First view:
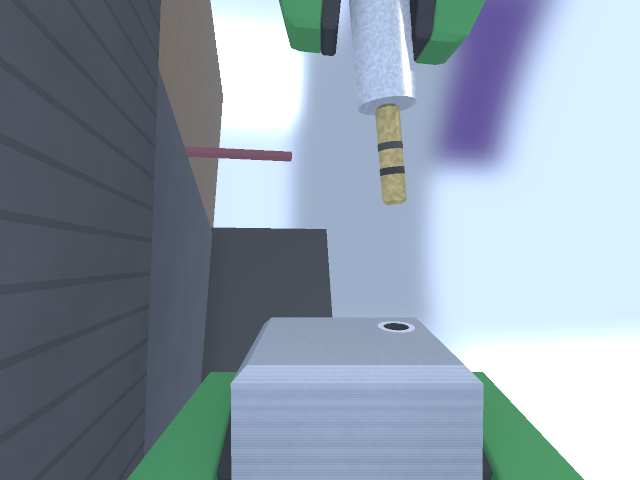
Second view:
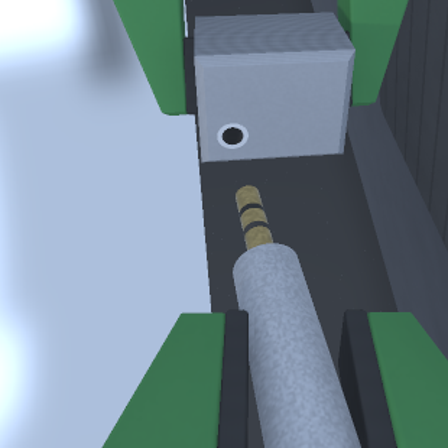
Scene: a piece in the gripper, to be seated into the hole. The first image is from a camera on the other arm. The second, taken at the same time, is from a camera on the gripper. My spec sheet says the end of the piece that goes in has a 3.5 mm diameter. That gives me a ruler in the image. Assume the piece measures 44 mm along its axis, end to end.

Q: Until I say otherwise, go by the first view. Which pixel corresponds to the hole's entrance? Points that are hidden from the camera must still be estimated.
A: (396, 326)
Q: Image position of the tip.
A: (394, 204)
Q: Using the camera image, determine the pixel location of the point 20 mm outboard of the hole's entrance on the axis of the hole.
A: (396, 198)
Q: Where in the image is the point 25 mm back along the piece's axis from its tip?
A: (380, 26)
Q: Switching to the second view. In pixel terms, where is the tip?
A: (246, 192)
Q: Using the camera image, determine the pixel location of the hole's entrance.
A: (232, 136)
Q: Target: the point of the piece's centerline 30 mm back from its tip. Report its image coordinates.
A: (300, 400)
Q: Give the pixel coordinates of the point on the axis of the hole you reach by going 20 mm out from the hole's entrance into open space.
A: (240, 215)
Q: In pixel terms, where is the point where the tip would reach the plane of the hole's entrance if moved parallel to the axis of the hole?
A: (238, 120)
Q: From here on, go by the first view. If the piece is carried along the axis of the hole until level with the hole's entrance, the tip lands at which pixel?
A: (394, 333)
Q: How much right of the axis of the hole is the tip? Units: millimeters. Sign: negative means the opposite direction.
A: -0.3
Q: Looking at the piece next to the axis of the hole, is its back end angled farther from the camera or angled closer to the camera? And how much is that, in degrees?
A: closer, 3 deg
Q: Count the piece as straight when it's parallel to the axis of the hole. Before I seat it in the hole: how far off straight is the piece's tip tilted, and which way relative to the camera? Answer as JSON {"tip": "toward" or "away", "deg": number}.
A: {"tip": "away", "deg": 3}
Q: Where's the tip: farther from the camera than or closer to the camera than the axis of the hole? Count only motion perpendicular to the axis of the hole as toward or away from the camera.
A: closer
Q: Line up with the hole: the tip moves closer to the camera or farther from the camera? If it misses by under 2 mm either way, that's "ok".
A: farther
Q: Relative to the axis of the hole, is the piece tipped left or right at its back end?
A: left
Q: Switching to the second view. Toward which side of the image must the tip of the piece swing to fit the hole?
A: Right
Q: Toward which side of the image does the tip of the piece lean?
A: Left
